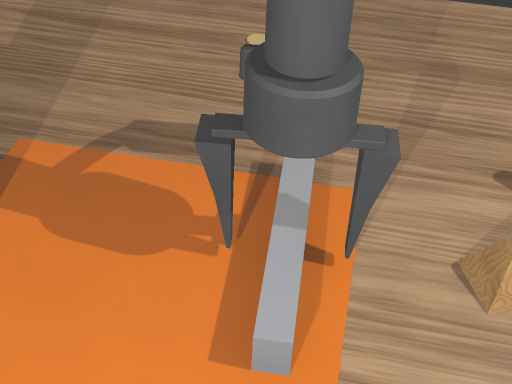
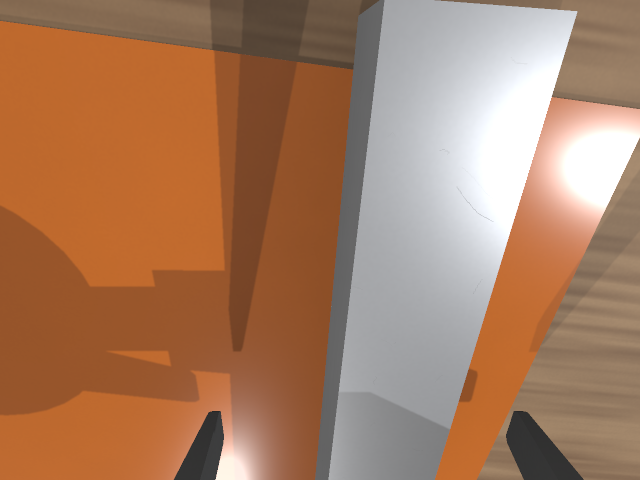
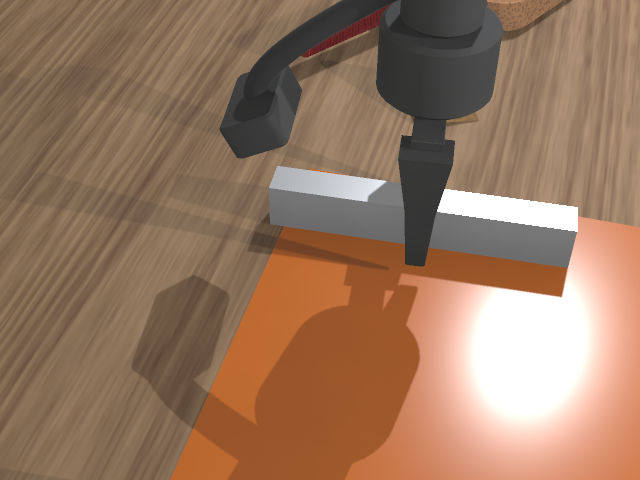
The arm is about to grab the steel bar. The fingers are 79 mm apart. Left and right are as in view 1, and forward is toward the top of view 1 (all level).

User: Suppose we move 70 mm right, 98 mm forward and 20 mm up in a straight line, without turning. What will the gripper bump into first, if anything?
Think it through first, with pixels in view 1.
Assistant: Path of the gripper's tip: (287, 248) to (375, 142)
Height above the table: 10 mm to 31 mm
After 60 mm, a finger hits the steel bar at (279, 183).
Answer: The steel bar
